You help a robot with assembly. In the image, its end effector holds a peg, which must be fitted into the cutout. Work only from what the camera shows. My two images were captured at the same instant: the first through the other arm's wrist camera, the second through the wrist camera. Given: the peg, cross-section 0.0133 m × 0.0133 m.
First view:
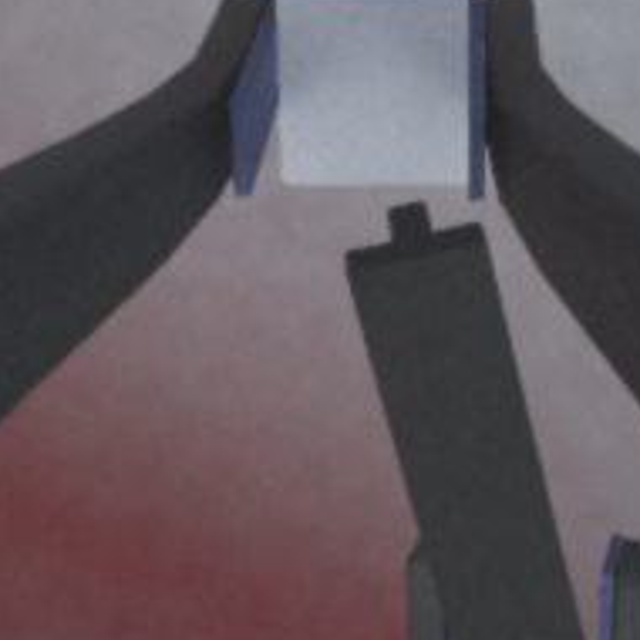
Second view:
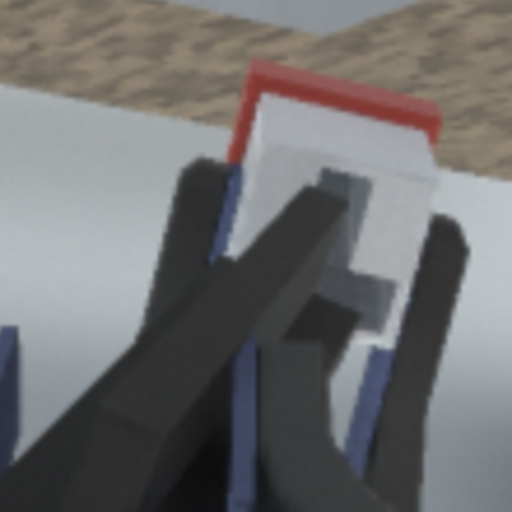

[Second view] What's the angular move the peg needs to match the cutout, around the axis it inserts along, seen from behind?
6.7 degrees counterclockwise
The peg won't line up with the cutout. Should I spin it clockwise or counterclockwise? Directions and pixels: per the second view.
Spin it 6.7° counterclockwise.
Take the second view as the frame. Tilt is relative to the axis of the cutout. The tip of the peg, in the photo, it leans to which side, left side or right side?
right
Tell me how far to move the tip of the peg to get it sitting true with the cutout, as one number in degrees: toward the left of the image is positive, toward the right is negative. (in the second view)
11.2°
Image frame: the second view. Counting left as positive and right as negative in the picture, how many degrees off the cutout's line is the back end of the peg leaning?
11.2°
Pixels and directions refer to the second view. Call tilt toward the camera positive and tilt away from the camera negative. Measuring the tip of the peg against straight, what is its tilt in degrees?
-4.7°
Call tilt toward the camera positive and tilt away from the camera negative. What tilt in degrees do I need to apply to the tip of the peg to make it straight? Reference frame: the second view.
+4.7°
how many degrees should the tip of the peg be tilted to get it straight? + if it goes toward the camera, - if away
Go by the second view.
+4.7°
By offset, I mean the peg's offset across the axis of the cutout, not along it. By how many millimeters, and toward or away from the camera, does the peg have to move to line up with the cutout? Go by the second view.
1.2 mm away from the camera.
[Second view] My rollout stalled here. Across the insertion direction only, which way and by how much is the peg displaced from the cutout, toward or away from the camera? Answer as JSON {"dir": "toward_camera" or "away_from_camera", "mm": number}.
{"dir": "toward_camera", "mm": 1.2}
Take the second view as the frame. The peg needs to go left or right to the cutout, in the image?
Right
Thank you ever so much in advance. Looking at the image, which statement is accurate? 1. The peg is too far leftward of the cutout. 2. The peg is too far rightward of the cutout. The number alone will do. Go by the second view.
1
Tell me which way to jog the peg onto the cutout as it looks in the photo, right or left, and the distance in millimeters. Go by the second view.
Right, 2.4 millimeters
